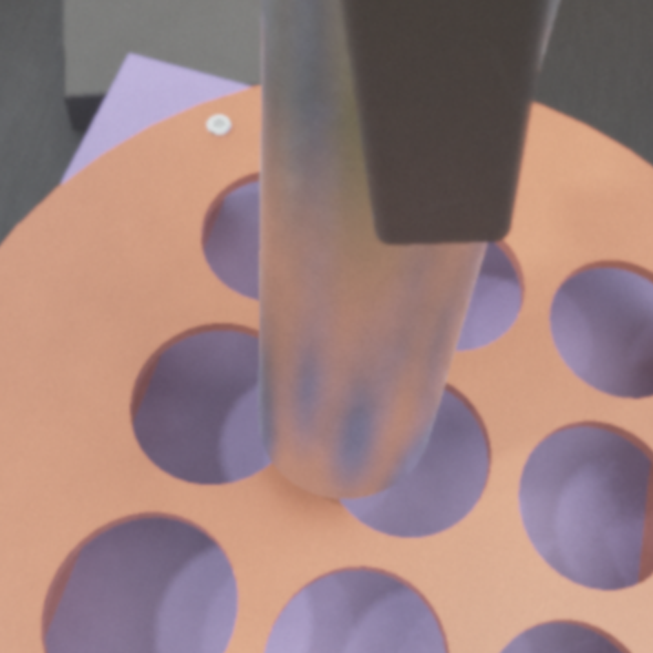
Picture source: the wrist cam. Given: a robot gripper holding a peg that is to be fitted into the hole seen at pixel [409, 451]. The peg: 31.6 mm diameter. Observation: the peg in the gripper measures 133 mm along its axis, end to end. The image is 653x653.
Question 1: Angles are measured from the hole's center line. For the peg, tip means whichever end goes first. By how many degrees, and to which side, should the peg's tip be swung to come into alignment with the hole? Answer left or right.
2.6 degrees, left
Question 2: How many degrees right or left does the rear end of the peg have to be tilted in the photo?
2.6° right.
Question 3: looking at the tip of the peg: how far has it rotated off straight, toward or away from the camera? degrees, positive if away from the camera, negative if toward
-7.3°
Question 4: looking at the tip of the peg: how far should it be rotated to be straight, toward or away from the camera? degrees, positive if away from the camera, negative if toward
+7.3°
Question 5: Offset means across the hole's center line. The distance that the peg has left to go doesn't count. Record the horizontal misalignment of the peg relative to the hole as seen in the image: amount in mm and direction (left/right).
13.3 mm left
